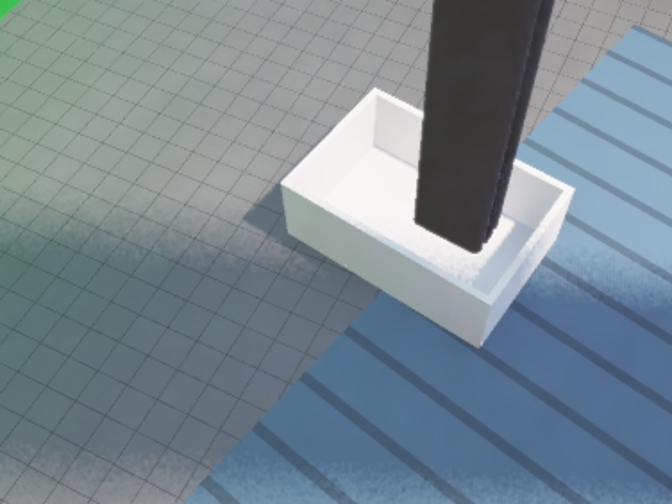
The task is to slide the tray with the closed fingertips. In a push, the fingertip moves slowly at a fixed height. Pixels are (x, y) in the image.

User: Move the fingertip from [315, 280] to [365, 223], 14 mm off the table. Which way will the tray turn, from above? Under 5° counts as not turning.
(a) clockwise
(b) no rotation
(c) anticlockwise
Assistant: a
